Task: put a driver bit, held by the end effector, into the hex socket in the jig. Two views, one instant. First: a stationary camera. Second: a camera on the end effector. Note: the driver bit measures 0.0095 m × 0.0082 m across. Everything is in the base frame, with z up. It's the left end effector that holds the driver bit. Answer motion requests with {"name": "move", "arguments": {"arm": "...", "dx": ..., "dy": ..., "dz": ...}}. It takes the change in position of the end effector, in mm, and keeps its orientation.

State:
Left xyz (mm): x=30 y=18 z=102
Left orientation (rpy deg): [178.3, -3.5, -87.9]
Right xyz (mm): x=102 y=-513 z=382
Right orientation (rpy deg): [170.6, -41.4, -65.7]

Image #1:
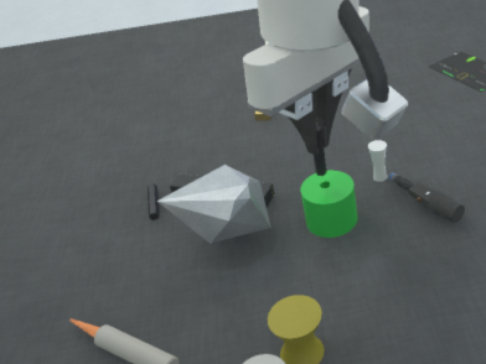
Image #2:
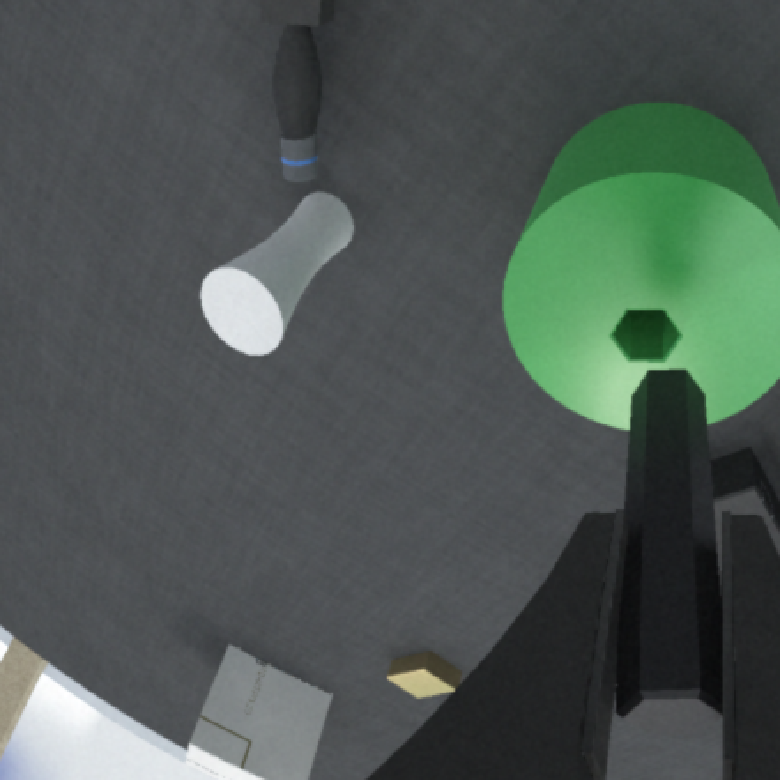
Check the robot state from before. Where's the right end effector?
x=102 y=-513 z=382
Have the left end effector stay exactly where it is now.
{"name": "move", "arguments": {"arm": "left", "dx": 0, "dy": 0, "dz": 0}}
